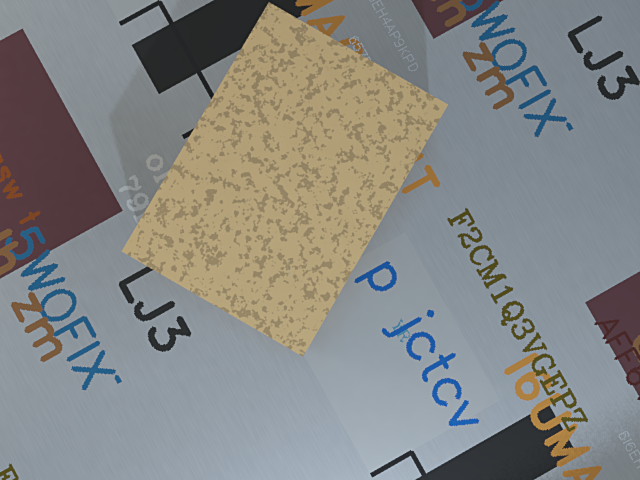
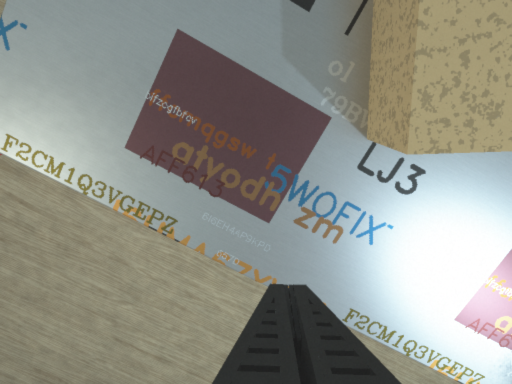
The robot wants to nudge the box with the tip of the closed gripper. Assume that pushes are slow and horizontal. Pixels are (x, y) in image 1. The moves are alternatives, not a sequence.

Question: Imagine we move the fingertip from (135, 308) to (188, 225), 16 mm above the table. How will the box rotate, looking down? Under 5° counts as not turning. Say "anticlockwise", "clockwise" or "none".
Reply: clockwise

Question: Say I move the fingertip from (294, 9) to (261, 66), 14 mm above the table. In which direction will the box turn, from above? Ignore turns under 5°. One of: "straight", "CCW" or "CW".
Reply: CCW

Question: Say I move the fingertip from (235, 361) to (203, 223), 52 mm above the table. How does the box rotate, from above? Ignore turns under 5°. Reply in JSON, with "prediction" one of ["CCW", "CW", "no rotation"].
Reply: {"prediction": "CW"}

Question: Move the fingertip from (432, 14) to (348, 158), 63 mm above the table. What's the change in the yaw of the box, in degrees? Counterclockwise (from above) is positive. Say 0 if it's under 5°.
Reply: -11

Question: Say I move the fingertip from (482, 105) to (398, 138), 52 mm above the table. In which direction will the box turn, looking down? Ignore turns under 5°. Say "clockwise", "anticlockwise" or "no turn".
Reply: anticlockwise

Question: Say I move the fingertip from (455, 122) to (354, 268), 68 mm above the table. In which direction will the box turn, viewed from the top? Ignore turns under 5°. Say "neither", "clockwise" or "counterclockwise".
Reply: neither

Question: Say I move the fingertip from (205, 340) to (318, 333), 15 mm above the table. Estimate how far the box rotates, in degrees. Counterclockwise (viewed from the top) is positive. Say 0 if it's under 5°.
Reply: 21

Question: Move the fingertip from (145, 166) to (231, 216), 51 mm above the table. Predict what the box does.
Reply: It slides, and turns counterclockwise by about 20° (seen from above).

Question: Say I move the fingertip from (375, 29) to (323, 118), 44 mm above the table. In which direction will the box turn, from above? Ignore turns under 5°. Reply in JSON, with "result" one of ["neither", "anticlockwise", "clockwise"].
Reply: {"result": "neither"}

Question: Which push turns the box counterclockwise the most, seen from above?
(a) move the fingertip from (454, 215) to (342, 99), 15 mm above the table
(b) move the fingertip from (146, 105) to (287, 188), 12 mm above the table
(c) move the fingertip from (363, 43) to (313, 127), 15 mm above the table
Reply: (a)

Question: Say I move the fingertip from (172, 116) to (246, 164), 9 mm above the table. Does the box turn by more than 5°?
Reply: No.

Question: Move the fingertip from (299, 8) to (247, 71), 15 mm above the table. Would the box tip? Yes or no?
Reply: No

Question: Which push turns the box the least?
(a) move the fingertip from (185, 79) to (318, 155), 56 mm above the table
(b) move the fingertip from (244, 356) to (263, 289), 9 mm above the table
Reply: (b)

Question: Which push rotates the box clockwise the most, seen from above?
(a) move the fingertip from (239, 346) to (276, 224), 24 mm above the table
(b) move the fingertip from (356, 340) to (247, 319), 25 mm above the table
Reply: (b)
